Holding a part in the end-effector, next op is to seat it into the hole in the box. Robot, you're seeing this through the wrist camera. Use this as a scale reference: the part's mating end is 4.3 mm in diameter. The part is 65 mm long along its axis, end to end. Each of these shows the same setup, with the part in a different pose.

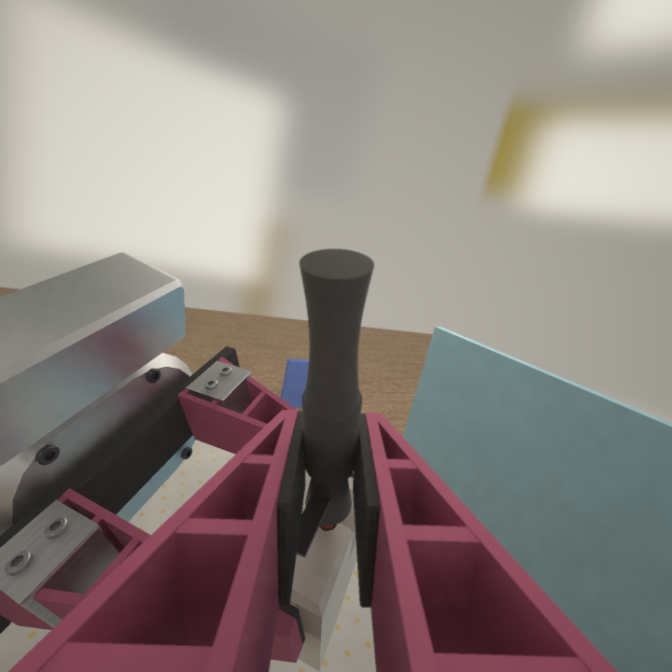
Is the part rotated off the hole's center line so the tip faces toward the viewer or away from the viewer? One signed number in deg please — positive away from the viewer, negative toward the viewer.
0
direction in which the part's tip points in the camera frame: [-0.03, 0.81, 0.58]

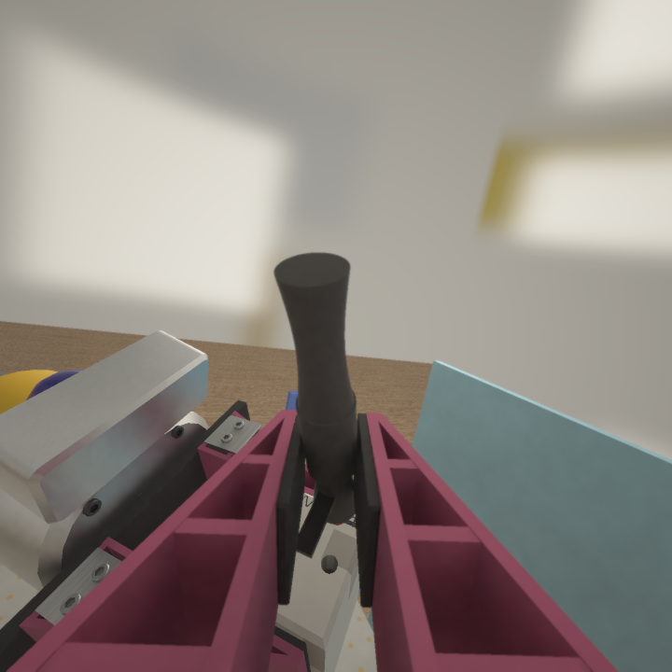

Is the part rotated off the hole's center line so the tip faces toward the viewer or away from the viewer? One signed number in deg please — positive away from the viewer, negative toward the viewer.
7
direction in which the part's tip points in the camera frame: [0.05, 0.79, 0.61]

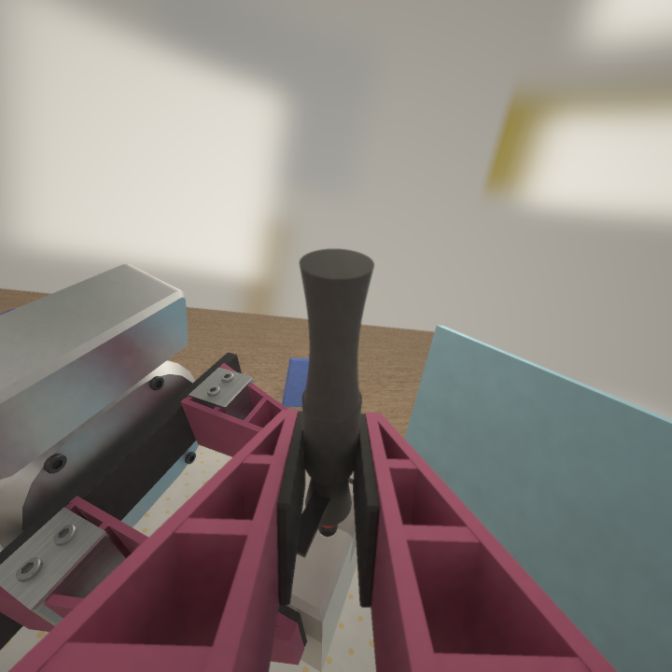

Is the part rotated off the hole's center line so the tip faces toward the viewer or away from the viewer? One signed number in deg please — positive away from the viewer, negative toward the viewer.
0
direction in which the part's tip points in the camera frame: [-0.03, 0.81, 0.58]

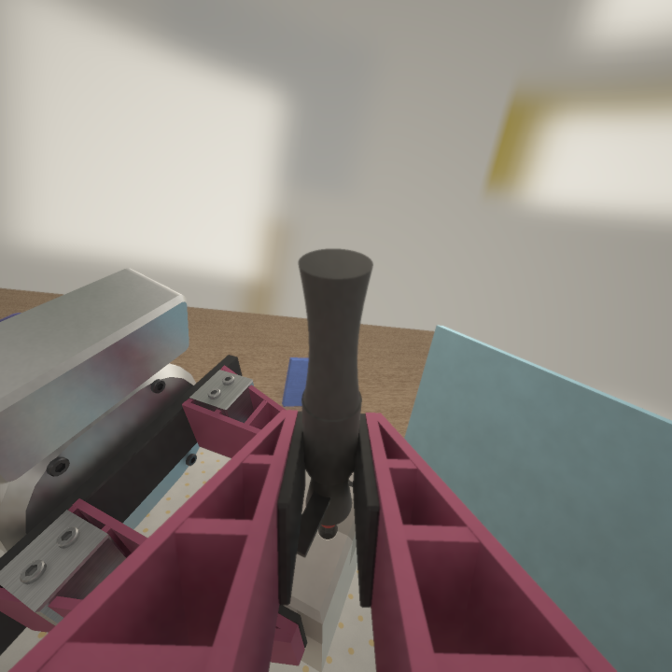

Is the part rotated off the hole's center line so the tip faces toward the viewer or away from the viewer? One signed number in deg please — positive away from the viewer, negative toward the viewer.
0
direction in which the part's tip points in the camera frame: [-0.03, 0.81, 0.58]

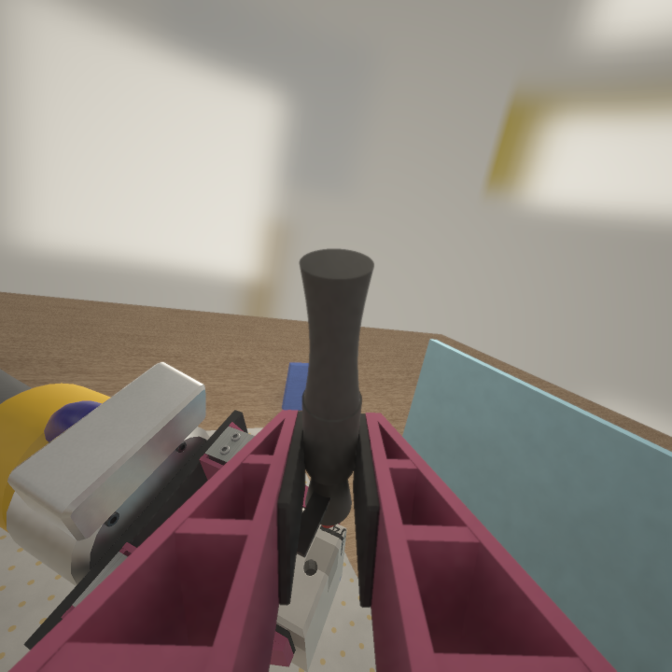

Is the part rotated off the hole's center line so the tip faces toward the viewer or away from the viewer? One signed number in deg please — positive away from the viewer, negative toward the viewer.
0
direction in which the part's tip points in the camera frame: [-0.03, 0.81, 0.58]

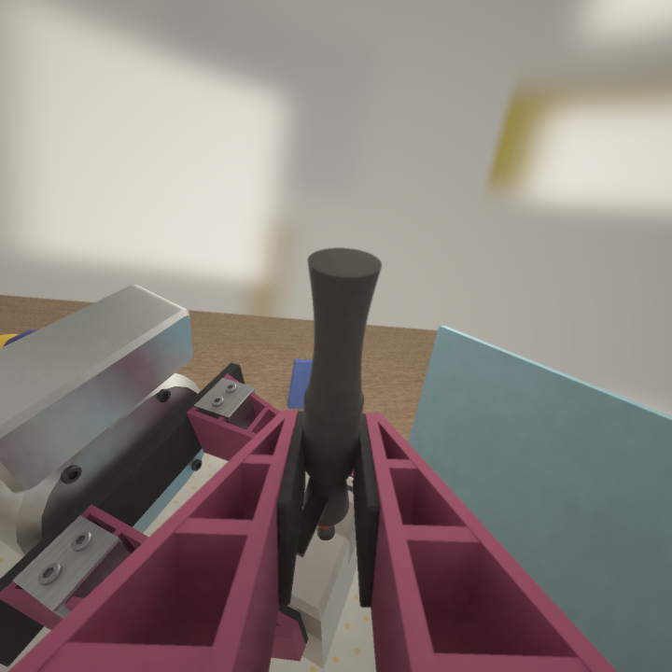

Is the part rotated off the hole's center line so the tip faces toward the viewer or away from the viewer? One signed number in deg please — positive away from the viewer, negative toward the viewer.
0
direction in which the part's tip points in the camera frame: [-0.06, 0.82, 0.57]

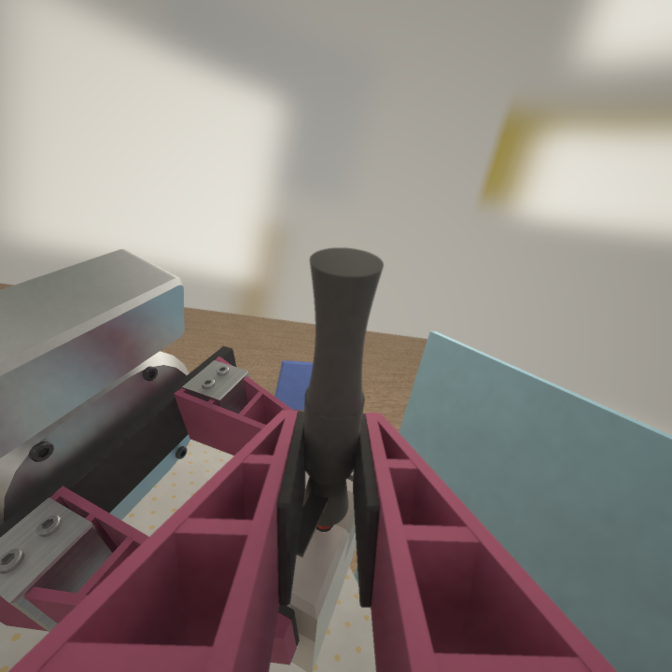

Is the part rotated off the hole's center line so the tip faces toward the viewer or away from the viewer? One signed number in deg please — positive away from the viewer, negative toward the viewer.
0
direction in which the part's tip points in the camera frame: [-0.06, 0.82, 0.57]

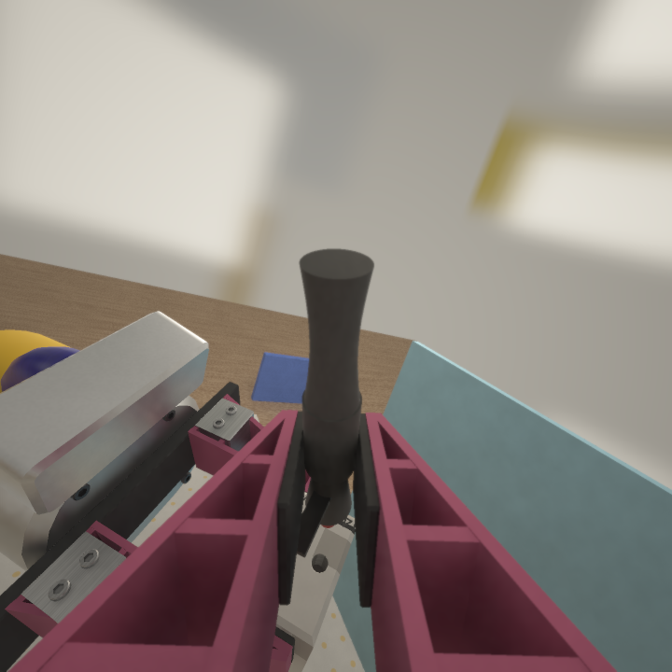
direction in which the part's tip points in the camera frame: [-0.03, 0.81, 0.58]
